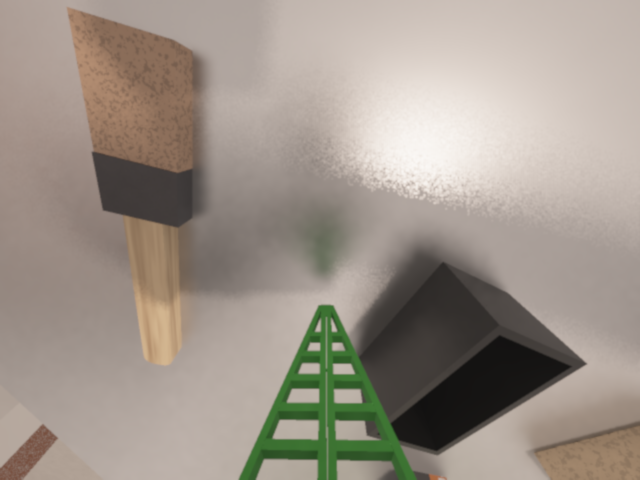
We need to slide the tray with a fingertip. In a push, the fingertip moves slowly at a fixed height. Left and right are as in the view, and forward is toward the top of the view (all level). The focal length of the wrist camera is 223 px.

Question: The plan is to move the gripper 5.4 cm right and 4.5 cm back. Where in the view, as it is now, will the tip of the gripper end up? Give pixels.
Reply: [409, 361]

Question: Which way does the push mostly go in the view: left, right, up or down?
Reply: right

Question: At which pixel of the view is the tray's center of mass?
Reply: [437, 355]

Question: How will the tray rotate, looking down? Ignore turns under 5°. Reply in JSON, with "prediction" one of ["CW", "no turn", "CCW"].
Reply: {"prediction": "CCW"}
